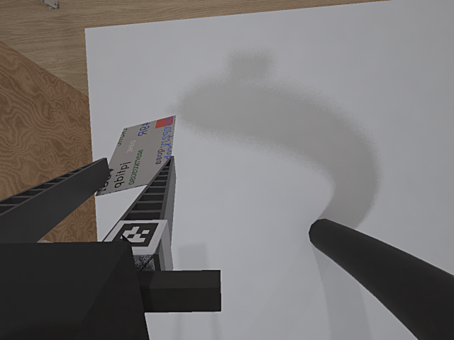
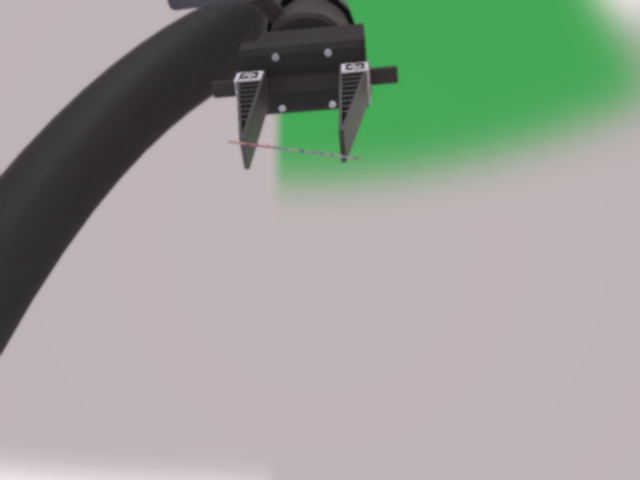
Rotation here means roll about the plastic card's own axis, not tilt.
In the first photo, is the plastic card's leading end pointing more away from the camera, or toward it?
away
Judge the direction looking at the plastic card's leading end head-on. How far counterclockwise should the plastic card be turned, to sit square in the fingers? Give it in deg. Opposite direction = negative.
+12
